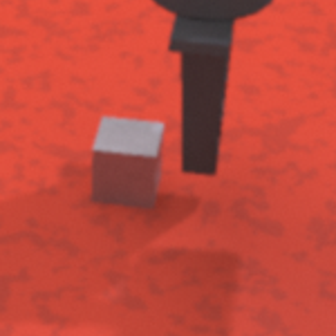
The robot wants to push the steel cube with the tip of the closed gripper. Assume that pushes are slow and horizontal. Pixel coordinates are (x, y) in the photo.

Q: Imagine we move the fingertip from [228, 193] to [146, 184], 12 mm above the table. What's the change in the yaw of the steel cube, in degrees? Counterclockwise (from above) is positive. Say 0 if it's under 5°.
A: -12
